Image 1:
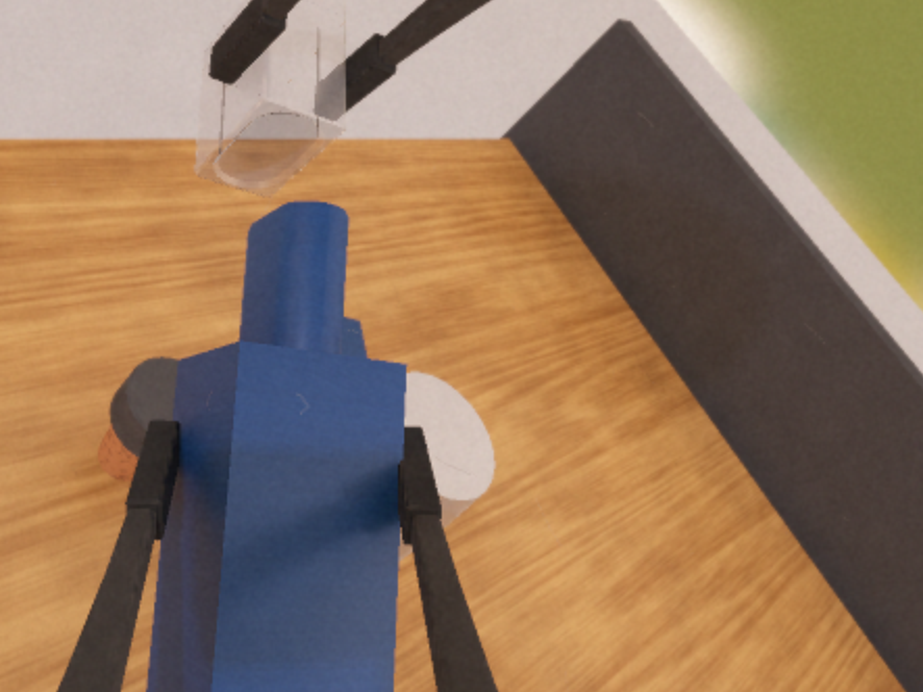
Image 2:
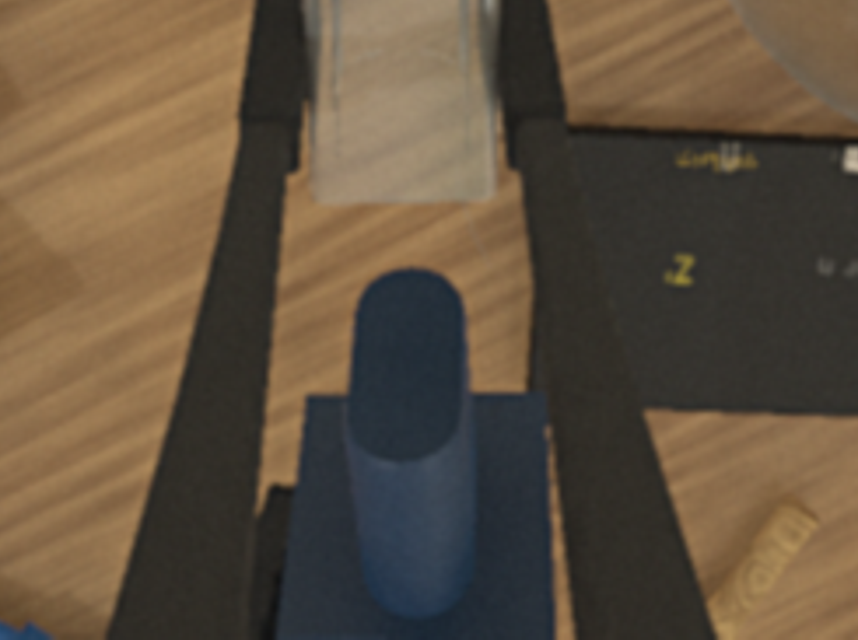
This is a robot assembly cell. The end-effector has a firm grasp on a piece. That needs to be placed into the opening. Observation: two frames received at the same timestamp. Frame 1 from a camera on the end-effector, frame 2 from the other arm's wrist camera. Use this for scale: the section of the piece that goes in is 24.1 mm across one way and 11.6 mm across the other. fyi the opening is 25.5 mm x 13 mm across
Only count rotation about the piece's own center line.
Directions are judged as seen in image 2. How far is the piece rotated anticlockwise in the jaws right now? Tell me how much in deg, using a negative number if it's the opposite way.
24.8
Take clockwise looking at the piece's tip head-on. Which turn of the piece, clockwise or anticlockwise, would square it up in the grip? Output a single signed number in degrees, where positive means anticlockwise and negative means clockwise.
-24.8
